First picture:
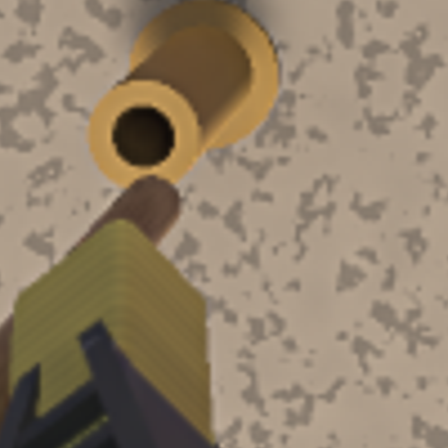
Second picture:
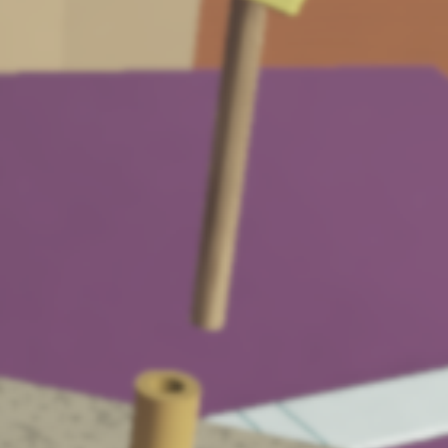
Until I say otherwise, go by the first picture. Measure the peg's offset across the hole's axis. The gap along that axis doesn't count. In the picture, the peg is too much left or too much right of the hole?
Too much right
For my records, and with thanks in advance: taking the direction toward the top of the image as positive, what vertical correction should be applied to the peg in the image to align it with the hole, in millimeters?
+2.9 mm
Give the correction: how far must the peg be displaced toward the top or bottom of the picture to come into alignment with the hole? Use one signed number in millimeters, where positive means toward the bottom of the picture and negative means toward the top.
-2.9 mm
